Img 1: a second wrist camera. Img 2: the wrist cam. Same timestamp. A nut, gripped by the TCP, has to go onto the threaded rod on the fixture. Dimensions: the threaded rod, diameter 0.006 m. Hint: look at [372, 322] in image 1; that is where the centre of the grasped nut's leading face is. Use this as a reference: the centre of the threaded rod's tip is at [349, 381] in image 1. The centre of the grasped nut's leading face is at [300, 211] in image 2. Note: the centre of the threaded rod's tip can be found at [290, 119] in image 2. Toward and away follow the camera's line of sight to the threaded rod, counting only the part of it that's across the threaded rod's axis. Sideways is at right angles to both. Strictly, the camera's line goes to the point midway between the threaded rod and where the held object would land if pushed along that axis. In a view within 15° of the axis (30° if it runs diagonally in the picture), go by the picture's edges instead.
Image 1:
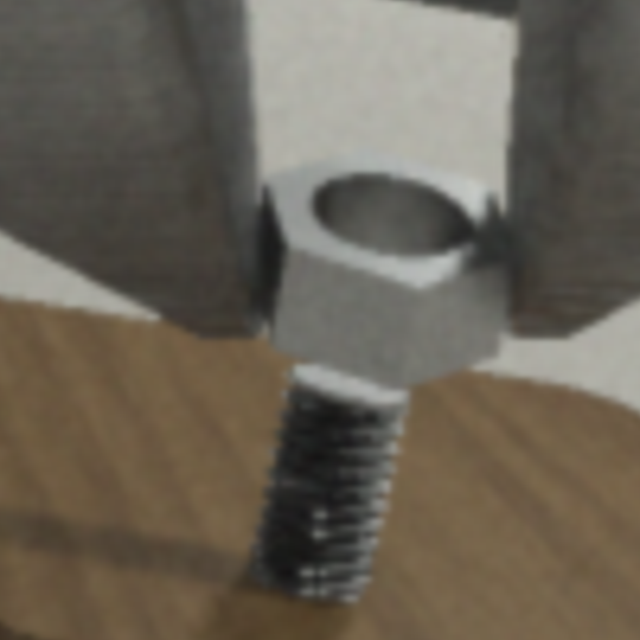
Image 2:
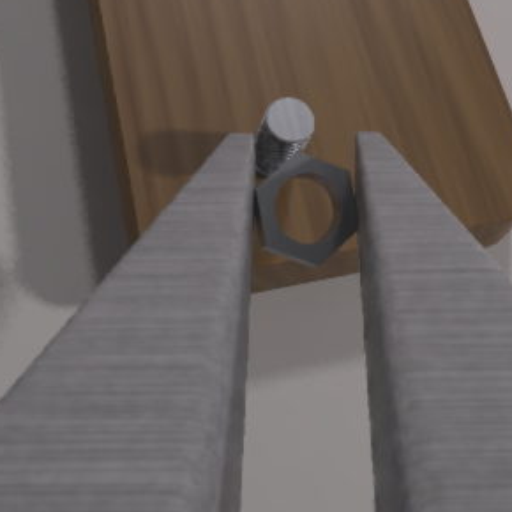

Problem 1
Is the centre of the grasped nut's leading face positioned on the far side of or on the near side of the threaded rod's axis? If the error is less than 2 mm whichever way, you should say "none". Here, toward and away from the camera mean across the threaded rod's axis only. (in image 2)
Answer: near side

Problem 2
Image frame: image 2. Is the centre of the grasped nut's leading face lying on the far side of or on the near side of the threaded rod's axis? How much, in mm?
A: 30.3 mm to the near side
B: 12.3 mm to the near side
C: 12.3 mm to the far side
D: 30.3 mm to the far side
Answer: B

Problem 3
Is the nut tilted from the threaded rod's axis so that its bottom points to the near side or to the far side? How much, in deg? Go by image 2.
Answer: far side, 17.9°

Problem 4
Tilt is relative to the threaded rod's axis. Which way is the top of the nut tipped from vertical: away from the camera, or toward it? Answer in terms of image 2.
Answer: toward
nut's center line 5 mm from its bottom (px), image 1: [392, 217]
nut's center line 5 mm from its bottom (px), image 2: [308, 208]
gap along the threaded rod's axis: 5.8 mm
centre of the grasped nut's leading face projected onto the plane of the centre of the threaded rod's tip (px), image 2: [289, 232]
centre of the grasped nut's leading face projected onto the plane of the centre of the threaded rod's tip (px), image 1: [342, 455]

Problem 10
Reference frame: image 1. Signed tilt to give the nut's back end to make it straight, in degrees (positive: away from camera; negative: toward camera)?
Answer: +18.6°

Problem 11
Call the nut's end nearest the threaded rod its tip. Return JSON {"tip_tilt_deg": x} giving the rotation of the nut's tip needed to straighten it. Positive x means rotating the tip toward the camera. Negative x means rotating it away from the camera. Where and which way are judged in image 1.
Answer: {"tip_tilt_deg": 18.6}
